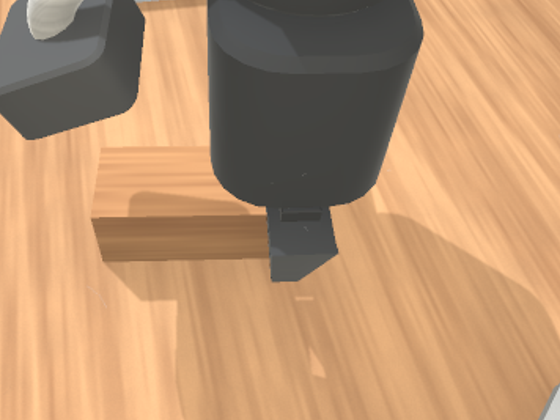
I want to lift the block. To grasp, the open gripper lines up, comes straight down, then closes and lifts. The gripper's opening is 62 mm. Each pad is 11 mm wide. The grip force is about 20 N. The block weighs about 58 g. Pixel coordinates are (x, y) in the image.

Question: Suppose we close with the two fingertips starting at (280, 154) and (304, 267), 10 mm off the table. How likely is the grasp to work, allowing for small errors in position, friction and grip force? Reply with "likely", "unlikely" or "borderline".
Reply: borderline
